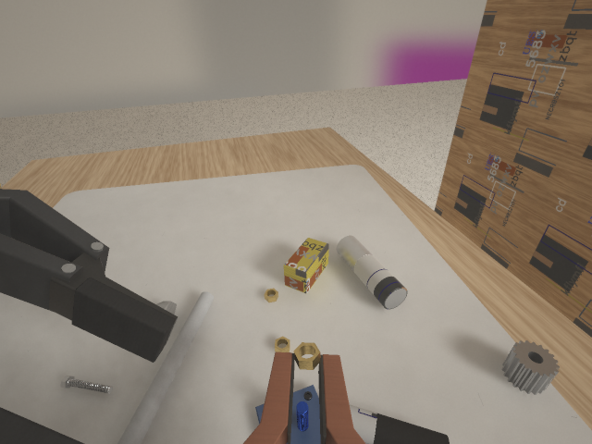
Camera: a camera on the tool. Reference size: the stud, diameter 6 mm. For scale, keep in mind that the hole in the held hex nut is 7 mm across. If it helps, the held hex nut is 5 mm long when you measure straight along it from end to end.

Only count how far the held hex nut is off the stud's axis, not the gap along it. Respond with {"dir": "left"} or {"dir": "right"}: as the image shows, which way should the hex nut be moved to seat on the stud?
{"dir": "left"}
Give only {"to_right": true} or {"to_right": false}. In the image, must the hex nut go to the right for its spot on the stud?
{"to_right": false}
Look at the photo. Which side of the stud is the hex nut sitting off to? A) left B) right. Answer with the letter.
B
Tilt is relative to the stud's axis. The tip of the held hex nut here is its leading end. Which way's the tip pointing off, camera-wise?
Toward the camera.
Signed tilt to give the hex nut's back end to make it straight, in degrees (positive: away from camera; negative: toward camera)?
-10.2°
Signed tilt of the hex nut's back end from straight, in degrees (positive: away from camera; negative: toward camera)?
+10.2°
